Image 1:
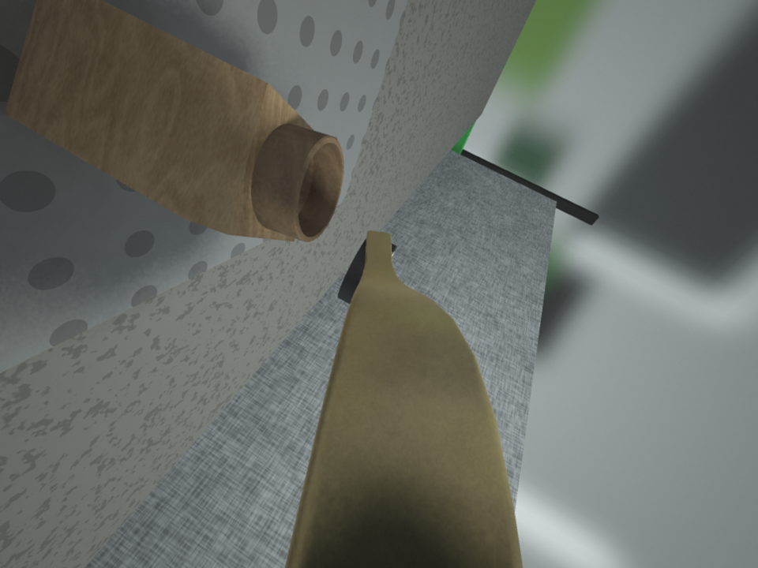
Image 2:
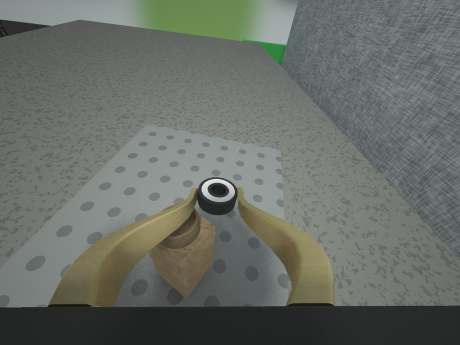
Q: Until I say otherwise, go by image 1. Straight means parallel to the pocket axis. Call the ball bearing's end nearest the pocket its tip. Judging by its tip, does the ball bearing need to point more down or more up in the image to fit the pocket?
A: down
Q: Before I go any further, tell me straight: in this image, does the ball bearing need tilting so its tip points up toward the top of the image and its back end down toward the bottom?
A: No
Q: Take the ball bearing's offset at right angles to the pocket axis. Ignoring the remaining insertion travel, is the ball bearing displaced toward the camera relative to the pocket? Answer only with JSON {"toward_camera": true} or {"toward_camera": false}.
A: {"toward_camera": false}
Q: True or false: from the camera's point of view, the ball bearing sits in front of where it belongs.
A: False
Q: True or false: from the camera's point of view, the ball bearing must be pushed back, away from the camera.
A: False
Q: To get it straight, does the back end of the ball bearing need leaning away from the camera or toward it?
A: Toward the camera
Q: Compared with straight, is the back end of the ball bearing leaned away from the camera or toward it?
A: Away from the camera
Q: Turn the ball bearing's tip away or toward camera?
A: away
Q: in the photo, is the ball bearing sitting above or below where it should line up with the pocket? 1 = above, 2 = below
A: 2
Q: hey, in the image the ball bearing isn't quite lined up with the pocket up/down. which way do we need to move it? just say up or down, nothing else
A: up
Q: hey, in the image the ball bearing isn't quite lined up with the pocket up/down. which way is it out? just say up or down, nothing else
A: down
